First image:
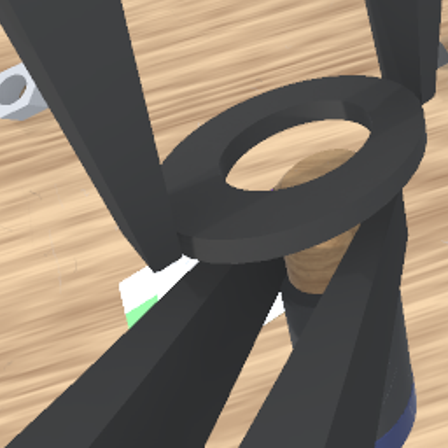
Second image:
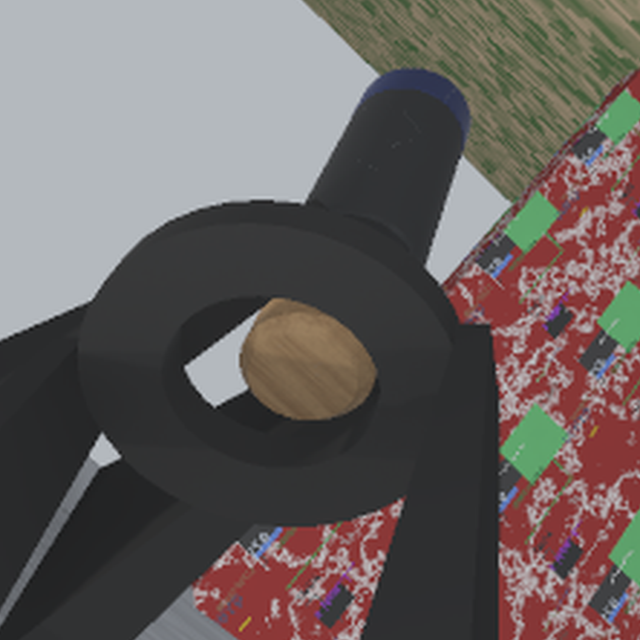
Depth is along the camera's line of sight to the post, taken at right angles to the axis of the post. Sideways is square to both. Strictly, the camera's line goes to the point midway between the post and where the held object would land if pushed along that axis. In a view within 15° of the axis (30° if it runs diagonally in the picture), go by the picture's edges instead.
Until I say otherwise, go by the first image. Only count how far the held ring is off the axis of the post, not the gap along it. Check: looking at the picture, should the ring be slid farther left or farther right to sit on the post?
Farther right

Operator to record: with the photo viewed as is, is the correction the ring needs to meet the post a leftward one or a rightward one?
Rightward

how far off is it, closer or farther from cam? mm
farther, 4.5 mm
